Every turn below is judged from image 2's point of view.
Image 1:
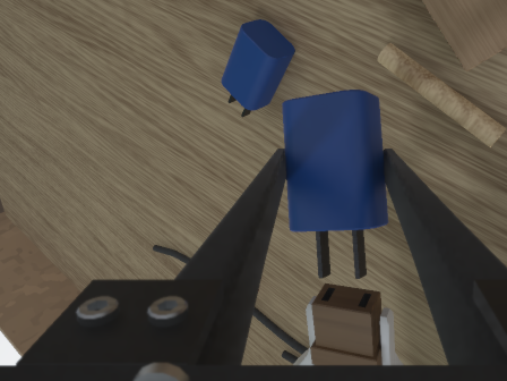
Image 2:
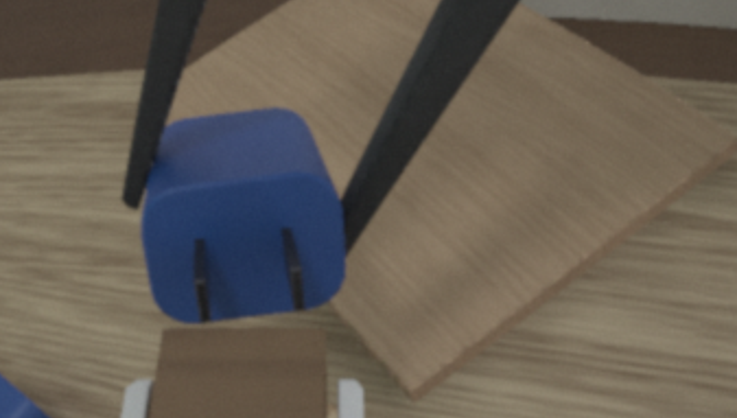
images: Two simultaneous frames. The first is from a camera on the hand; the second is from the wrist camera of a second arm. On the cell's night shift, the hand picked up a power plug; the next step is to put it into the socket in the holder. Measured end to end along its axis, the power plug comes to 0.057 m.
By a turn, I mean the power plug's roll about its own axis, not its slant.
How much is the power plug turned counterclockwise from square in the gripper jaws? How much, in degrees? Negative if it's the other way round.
25
